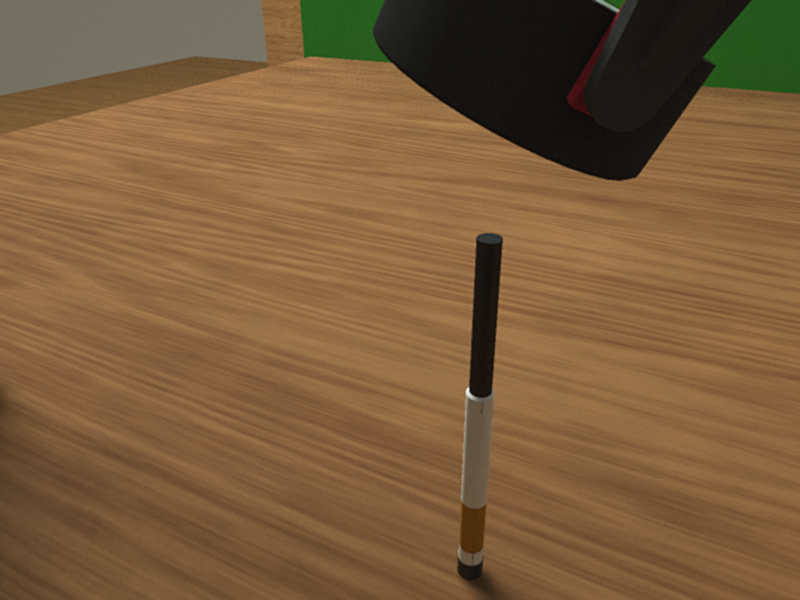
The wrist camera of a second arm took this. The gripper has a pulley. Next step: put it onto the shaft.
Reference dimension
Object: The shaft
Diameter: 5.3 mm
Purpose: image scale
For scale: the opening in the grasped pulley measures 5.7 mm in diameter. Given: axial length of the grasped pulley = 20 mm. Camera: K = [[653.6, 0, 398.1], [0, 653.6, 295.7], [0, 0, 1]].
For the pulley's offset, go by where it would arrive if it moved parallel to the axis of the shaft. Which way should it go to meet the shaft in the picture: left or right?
Left
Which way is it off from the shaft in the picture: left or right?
Right
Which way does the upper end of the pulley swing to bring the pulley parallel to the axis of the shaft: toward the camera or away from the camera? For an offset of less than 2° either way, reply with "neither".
neither
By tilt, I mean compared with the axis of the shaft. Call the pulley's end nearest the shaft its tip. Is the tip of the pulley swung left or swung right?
It's swung left.
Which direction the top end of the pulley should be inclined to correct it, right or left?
It should be inclined to the left.
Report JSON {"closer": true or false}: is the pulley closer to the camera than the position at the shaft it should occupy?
{"closer": true}
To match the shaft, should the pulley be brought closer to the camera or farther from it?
Farther
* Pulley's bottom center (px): (506, 100)
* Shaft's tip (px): (489, 238)
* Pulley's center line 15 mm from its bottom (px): (554, 14)
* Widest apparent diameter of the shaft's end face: 27 px
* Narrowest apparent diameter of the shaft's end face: 11 px
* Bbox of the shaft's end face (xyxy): [476, 232, 503, 243]
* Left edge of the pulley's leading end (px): (373, 30)
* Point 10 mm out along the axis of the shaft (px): (492, 189)
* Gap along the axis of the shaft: 28.0 mm
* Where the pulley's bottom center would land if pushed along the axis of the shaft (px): (496, 250)
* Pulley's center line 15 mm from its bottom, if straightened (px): (512, 4)
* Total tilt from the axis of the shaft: 26.0°
